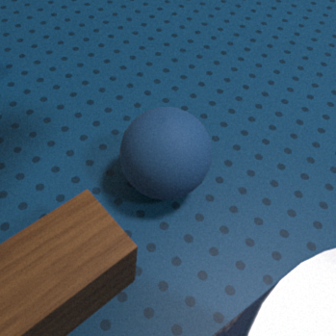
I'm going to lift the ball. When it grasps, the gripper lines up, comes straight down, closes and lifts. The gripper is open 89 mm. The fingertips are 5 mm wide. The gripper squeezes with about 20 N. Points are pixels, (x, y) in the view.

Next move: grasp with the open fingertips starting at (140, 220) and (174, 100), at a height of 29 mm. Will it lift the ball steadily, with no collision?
Yes
